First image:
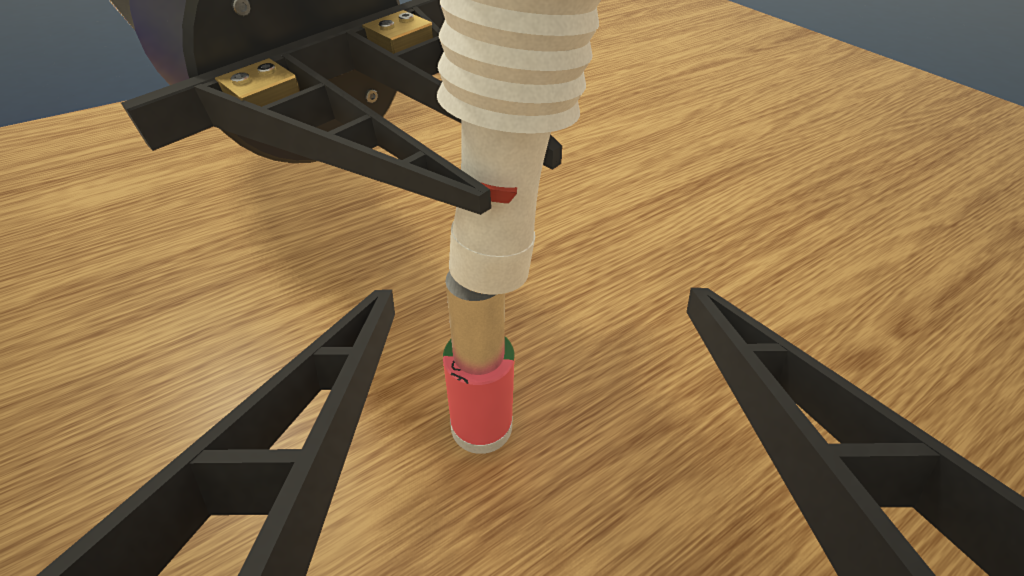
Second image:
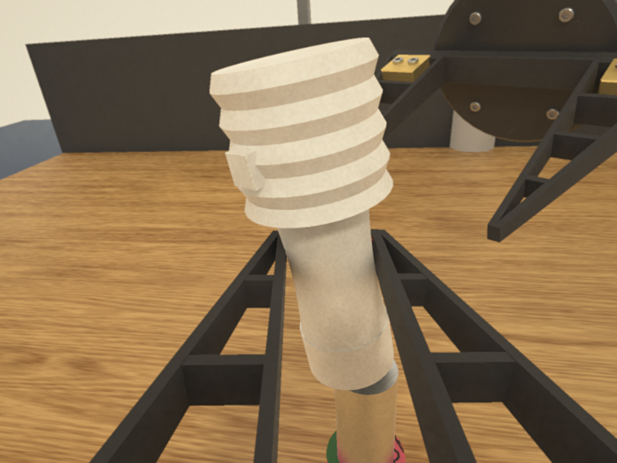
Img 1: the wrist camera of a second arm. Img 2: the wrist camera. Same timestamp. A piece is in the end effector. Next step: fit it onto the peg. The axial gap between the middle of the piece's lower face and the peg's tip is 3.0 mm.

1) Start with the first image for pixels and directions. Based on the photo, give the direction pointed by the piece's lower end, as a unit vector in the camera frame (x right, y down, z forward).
[-0.12, 0.76, 0.64]

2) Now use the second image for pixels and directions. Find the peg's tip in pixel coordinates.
[365, 368]

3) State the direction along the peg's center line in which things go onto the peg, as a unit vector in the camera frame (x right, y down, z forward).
[0.06, 0.89, 0.45]

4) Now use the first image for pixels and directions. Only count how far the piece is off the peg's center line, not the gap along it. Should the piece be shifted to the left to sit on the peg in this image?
Yes

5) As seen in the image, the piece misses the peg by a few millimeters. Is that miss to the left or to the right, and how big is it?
To the right, 4.0 mm

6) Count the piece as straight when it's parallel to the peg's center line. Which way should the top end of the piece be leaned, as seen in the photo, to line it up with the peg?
Left

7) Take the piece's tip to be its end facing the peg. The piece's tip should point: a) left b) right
b

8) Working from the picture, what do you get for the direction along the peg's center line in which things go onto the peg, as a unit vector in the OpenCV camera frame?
[-0.02, 0.70, 0.71]

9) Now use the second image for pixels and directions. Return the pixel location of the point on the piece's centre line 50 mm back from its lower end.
[316, 187]

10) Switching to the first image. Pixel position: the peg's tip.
[475, 279]

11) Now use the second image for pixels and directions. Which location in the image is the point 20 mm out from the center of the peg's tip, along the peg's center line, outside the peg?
[365, 310]

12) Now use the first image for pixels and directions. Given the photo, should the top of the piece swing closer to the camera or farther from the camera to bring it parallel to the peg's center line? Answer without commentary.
Closer

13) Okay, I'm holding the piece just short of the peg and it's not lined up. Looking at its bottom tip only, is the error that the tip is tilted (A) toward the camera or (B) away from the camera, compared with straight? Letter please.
A

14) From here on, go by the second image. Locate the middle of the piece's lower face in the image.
[351, 356]

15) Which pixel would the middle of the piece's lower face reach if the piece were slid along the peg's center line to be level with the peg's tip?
[351, 364]

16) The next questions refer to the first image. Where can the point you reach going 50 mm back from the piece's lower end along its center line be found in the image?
[509, 97]

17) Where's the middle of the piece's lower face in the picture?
[488, 268]

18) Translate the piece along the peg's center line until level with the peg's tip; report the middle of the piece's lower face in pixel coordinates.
[489, 276]

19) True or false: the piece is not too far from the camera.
False

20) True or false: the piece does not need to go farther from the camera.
True

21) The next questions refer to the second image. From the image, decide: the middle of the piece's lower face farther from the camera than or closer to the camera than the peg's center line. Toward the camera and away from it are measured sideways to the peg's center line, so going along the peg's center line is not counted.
Farther
